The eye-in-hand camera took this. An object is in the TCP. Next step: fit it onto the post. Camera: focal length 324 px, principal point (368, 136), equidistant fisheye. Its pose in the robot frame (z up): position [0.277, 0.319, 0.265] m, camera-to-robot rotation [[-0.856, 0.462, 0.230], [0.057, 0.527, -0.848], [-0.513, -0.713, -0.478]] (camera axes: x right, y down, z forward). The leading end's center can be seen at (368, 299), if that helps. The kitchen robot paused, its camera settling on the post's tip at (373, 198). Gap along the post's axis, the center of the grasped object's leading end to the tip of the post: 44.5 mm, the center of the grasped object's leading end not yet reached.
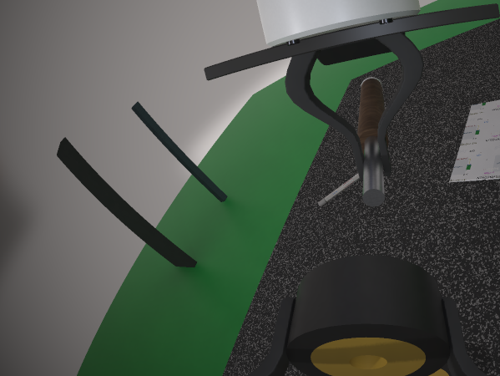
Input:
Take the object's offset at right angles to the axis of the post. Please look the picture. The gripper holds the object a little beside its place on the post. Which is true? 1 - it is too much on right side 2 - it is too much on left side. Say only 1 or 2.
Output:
2
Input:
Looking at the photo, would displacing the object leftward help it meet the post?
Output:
No
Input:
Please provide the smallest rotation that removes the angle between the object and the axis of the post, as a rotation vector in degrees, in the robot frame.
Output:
[0, 0, 0]
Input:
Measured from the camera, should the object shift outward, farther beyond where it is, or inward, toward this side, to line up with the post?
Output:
Inward
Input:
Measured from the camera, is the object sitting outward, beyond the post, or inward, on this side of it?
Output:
Outward
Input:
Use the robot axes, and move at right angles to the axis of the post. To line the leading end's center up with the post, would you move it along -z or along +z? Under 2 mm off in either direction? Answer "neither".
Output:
neither
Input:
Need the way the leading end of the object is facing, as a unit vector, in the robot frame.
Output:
[0.00, -0.99, -0.12]
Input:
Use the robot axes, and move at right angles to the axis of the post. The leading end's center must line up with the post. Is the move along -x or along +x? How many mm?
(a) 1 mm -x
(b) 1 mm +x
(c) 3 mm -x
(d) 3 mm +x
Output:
c
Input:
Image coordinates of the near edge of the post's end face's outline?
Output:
(373, 188)
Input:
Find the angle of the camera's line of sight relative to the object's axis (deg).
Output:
55°
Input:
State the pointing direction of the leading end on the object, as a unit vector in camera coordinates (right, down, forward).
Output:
[0.00, -0.44, 0.90]
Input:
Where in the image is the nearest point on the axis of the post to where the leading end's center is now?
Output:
(375, 294)
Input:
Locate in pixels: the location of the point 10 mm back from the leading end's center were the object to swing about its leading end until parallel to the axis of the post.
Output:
(368, 329)
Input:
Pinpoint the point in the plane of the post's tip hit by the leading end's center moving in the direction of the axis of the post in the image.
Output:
(368, 202)
